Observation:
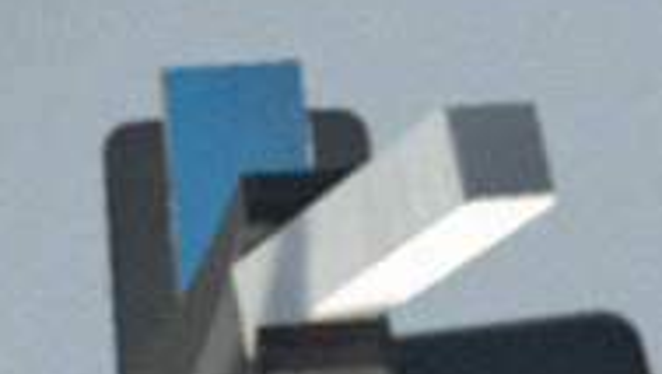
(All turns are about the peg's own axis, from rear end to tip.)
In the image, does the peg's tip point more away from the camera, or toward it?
toward

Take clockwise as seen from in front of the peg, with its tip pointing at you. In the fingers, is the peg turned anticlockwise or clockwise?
anticlockwise

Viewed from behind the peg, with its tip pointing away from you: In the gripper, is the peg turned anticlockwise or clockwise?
clockwise
